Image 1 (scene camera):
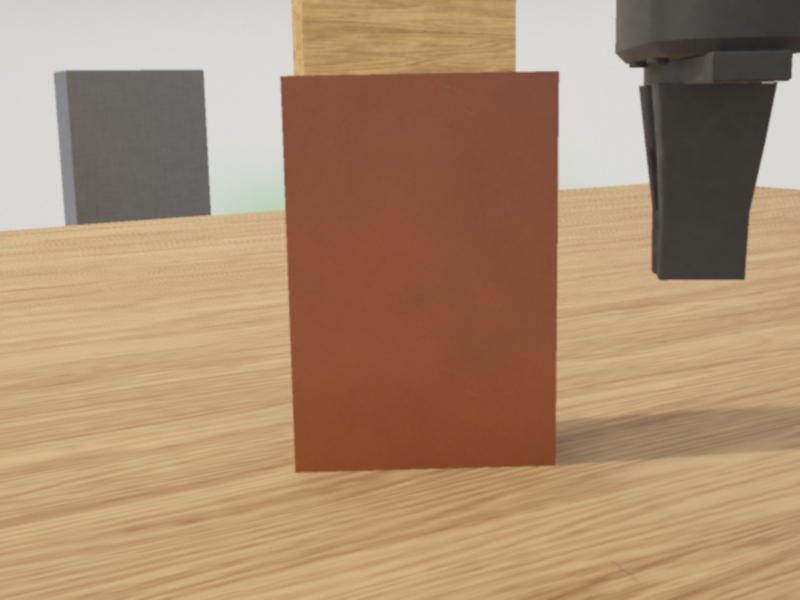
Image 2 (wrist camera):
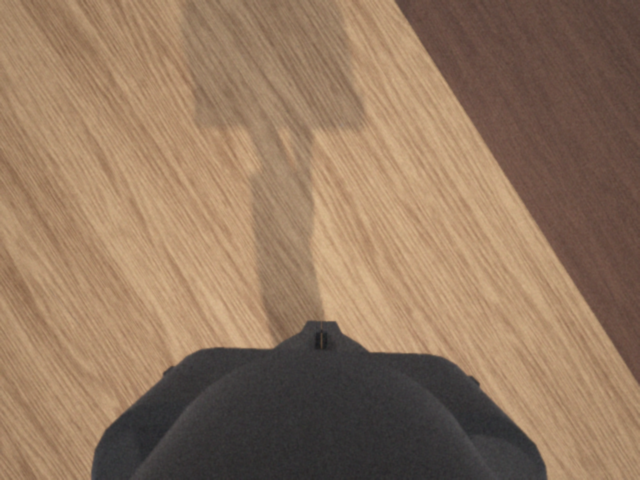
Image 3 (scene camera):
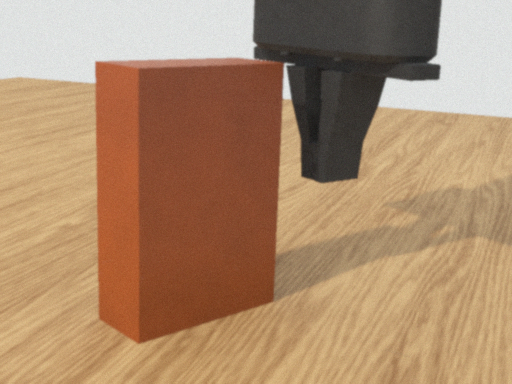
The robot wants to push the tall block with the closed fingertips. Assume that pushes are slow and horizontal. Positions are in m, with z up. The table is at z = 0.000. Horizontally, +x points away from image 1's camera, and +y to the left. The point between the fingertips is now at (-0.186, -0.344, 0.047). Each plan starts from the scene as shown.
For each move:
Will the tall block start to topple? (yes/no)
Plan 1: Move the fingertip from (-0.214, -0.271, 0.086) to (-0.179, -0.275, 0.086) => yes
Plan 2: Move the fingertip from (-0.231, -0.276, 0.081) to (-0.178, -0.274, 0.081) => yes
